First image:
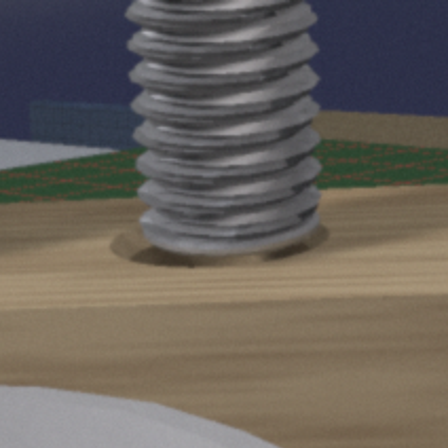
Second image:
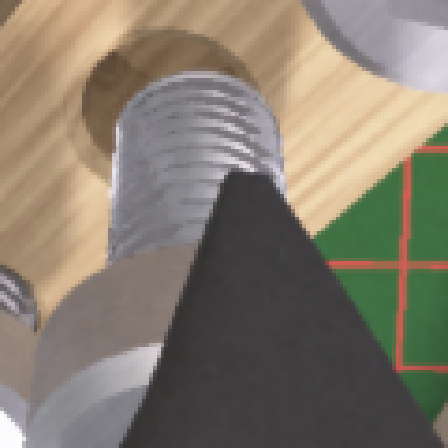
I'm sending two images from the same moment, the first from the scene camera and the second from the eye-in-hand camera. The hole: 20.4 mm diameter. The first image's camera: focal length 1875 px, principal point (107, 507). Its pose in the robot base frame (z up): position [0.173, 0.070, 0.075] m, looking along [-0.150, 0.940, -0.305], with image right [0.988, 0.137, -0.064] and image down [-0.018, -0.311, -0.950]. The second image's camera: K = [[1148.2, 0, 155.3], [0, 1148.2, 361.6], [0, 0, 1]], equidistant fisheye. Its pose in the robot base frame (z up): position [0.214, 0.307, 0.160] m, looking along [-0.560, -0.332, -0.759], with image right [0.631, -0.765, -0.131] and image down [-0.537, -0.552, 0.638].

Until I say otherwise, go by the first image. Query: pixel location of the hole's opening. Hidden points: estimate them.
(218, 238)

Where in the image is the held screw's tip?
(231, 230)

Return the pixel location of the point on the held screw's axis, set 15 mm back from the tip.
(224, 93)

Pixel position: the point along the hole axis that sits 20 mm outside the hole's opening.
(209, 56)

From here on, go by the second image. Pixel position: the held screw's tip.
(198, 136)

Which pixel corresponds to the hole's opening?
(163, 118)

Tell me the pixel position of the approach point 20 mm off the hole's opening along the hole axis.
(150, 213)

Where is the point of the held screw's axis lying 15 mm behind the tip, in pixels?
(199, 212)

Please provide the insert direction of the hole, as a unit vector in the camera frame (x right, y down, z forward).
[0.07, -0.68, 0.73]

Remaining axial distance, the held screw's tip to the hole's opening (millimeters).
1.8 mm

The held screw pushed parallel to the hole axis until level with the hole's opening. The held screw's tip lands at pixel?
(199, 128)

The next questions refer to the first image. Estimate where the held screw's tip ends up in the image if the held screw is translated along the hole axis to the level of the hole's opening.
(232, 247)

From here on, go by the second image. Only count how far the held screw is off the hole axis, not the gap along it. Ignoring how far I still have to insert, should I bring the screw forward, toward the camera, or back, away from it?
I should bring it forward.

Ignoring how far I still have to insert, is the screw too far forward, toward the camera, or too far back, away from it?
It's too far back.

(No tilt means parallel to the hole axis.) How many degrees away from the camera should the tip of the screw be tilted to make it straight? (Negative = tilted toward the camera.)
2°

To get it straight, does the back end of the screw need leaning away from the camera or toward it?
Toward the camera

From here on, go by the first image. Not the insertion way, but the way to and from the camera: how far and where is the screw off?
4.3 mm too close to the camera

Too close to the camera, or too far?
Too close.
